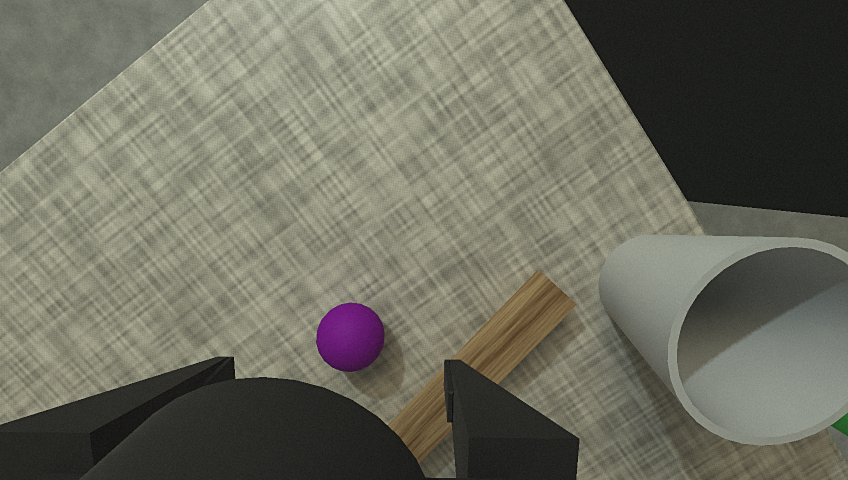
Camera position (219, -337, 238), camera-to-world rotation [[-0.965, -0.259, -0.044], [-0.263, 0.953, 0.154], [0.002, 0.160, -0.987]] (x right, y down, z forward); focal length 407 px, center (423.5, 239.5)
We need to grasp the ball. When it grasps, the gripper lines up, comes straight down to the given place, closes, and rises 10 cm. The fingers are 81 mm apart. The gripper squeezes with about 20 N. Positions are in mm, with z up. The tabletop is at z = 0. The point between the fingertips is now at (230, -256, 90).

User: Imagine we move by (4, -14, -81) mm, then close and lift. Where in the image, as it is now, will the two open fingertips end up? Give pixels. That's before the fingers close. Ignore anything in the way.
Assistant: (296, 280) and (436, 281)

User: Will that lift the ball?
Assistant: No

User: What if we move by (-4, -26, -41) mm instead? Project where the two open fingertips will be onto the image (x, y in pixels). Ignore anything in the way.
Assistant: (293, 282) and (462, 285)

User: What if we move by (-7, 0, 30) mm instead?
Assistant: (214, 419) and (470, 423)
